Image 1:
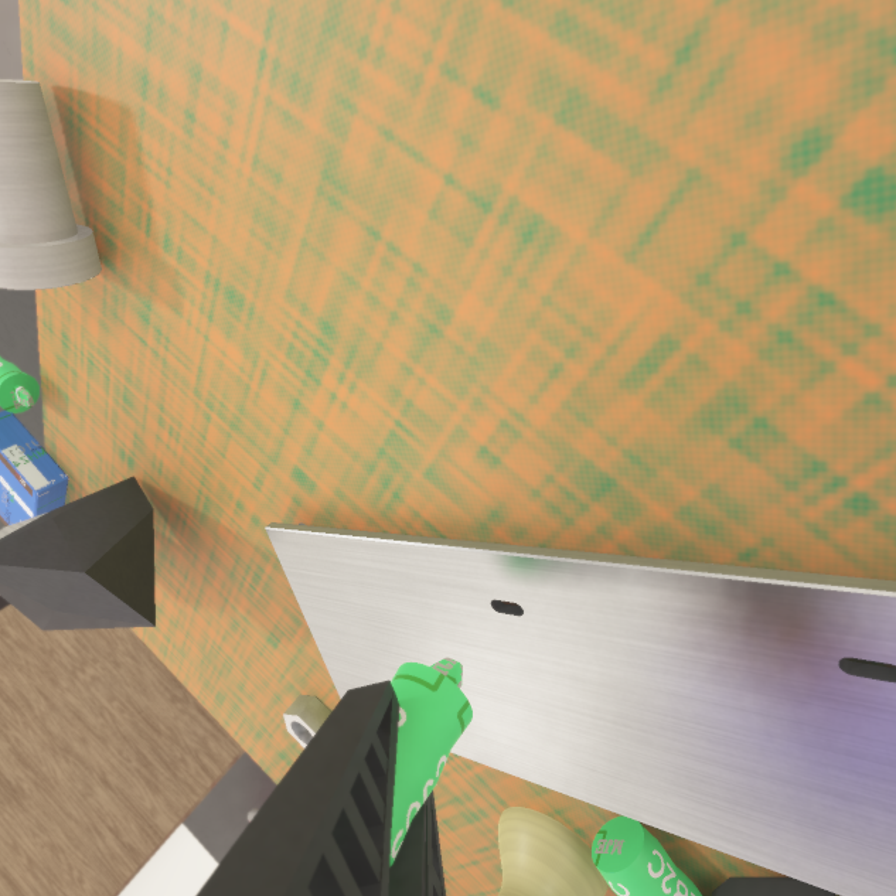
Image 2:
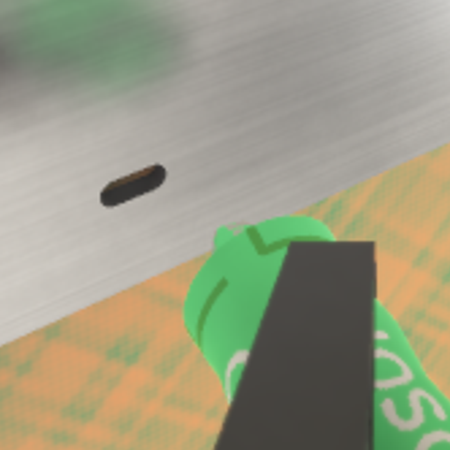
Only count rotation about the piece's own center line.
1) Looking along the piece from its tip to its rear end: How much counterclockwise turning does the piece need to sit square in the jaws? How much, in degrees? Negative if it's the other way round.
-13
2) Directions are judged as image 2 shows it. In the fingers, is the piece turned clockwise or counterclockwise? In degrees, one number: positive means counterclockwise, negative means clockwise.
-13
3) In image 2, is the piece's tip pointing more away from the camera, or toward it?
away
